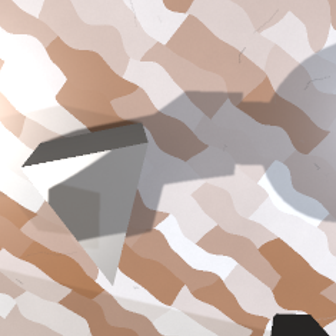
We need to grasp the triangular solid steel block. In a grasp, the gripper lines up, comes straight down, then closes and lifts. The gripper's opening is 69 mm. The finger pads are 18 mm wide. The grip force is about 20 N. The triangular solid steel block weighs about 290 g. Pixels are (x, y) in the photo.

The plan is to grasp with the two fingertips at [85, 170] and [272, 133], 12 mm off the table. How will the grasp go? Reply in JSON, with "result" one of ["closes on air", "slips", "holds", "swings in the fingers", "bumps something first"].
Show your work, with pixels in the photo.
Way in: a finger hits the triangular solid steel block at [57, 175].
Answer: {"result": "bumps something first"}
